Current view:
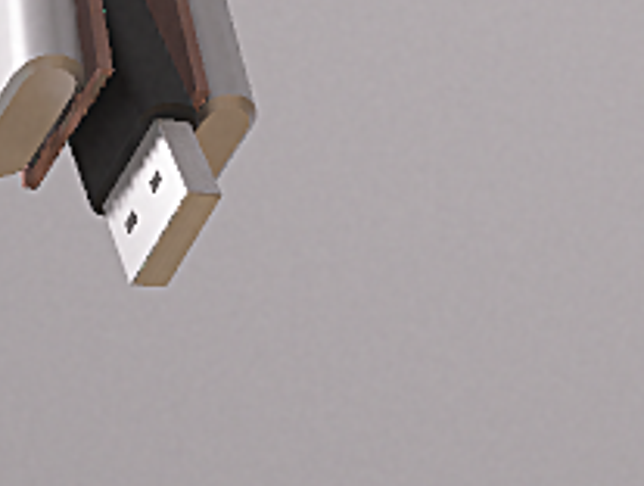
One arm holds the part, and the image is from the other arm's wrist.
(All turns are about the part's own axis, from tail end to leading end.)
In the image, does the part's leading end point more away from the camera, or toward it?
toward
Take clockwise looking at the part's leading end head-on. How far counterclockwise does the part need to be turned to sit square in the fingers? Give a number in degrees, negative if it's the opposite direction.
0
